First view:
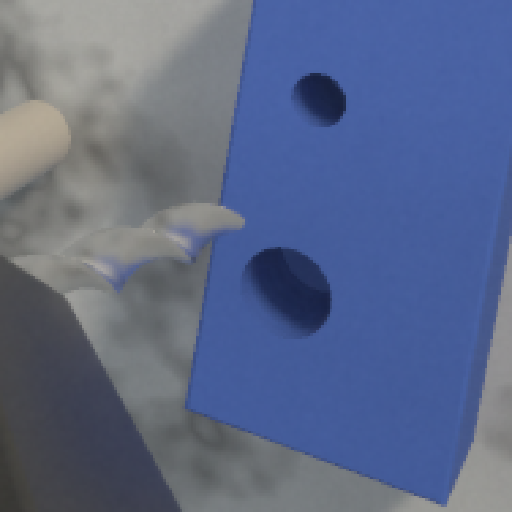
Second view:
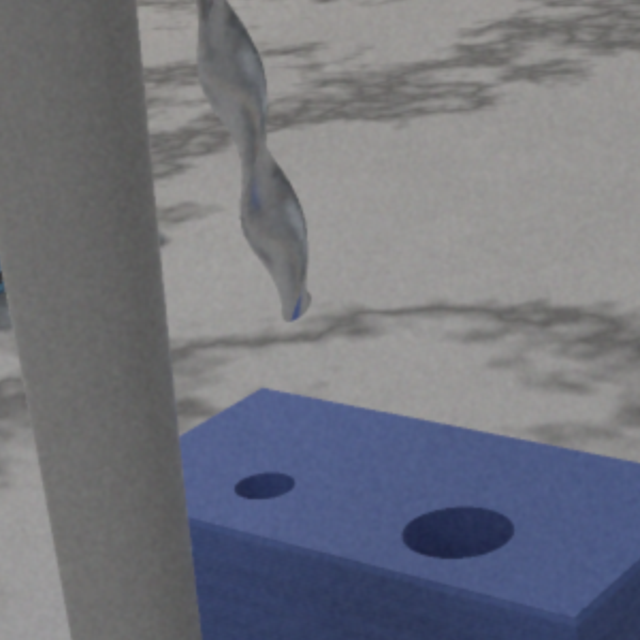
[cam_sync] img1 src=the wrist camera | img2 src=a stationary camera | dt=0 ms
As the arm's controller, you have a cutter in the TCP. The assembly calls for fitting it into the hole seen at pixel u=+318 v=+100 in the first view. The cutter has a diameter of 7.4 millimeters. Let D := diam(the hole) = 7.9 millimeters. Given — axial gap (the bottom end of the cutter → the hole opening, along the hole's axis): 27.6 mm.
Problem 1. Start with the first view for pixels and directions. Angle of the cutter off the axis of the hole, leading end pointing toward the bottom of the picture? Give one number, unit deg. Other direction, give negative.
5
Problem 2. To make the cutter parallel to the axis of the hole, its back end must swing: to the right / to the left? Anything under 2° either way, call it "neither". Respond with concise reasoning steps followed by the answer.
Leading end at (219, 221)
30 mm back along its center line: (101, 263)
If it were straight, that would be at (140, 292)
The difference has a component of 40.2 px to the left
At about 8.28 px/mm, that's 40.2 / 8.28 = 4.9 mm
Its back end leans asin(4.9 / 30) = 9° that way, so its leading end points to the right
=> right
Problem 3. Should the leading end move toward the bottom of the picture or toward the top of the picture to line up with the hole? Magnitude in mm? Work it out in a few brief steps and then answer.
Leading end at (219, 221), hole at (318, 100)
Gap along the axis ≈ 27.6 mm
Pushed straight in, it lands at (277, 170)
Its miss has a component of 75.5 px toward the bottom of the picture
Scale that way ≈ 6.84 px/mm
Offset = 75.5 / 6.84 = 11.0 mm
=> 11.0 mm up
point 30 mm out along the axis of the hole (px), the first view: (260, 147)
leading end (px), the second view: (296, 306)
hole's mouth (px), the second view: (264, 485)
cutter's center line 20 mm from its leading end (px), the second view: (253, 153)
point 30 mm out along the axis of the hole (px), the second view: (238, 264)
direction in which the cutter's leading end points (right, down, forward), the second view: [0.25, 0.88, 0.41]
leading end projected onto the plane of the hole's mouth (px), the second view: (319, 517)
